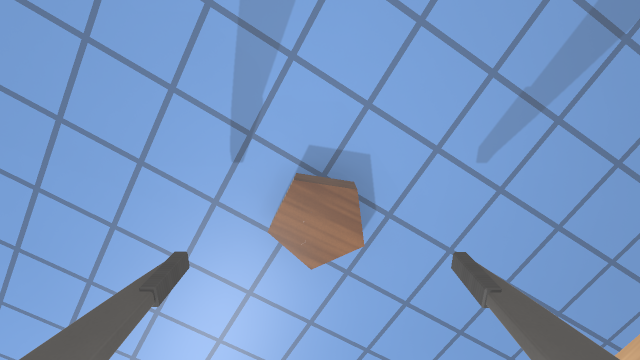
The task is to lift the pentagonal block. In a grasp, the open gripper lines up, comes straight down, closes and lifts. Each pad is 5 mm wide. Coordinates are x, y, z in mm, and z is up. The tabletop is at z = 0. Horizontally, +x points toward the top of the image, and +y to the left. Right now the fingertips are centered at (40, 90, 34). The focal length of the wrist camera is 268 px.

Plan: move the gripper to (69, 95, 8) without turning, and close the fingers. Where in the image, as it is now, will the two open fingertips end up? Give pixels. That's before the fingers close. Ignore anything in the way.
(197, 176) and (425, 176)

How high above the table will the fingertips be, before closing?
8 mm

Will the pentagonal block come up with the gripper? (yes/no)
no

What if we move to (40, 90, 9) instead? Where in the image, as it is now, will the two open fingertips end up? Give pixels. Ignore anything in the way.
(212, 231) and (428, 232)

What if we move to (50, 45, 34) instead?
(297, 240) and (566, 240)
